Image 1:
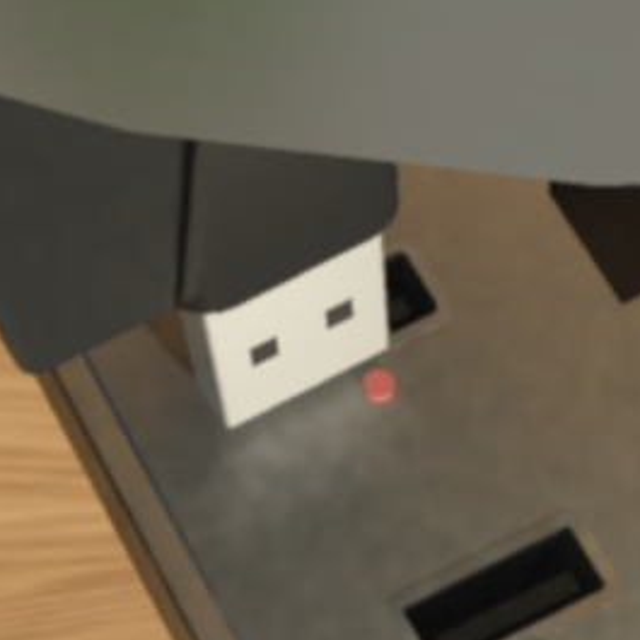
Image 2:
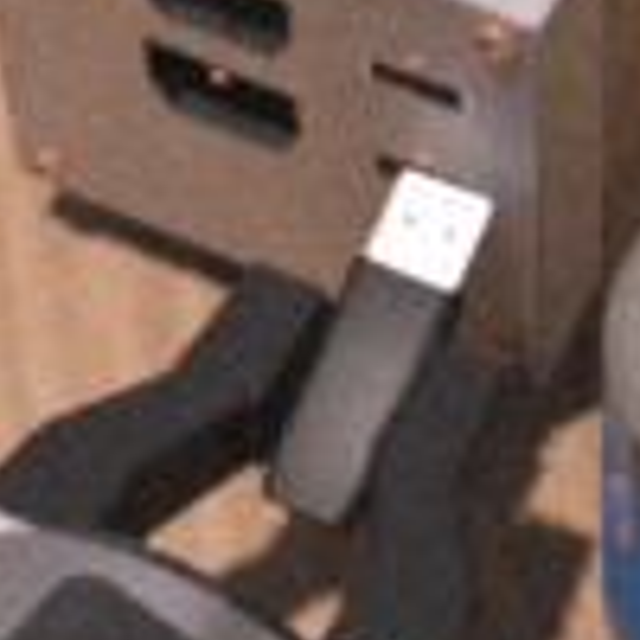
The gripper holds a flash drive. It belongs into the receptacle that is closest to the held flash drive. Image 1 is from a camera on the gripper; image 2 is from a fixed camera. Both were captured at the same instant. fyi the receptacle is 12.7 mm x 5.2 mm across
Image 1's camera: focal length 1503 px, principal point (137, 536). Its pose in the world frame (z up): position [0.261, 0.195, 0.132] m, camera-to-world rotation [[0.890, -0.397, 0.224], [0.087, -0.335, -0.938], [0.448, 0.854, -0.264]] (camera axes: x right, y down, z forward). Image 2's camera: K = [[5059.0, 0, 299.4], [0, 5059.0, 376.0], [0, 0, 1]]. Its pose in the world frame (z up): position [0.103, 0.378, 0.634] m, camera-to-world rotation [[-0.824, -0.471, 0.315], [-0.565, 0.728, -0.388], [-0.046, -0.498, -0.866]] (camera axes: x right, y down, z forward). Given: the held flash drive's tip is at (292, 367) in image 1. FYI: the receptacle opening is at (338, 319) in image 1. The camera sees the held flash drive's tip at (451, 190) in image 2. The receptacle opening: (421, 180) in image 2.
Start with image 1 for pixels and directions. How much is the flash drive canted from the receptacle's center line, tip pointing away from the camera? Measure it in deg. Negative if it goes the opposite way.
-15
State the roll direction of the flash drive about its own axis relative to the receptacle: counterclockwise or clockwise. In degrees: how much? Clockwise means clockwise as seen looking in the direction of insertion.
counterclockwise, 1°
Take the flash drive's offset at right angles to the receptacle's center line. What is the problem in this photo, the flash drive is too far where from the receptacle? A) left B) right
A
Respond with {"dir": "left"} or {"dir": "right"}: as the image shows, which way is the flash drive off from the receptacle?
{"dir": "left"}
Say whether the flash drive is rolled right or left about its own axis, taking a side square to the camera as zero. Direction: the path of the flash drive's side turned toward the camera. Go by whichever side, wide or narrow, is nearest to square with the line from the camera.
right
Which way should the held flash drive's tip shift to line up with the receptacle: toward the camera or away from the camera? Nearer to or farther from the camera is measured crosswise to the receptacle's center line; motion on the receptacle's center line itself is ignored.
away
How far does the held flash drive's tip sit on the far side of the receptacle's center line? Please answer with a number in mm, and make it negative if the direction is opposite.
-4
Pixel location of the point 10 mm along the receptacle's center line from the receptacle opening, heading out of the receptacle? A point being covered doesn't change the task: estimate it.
(354, 249)
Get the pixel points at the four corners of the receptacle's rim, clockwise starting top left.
(235, 327), (402, 247), (441, 310), (272, 392)
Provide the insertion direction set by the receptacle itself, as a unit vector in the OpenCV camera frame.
[0.03, 0.28, 0.96]
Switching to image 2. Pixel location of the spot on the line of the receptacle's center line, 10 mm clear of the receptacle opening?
(386, 242)
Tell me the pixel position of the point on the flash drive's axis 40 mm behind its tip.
(320, 482)
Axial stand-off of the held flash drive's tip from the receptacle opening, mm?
1 mm
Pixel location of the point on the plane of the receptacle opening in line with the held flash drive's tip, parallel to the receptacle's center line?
(454, 185)
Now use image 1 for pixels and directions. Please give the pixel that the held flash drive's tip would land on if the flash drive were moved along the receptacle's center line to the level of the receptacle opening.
(291, 372)
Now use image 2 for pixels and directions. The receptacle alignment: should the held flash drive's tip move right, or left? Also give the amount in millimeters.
left, 4 mm
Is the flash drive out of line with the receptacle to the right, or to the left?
right
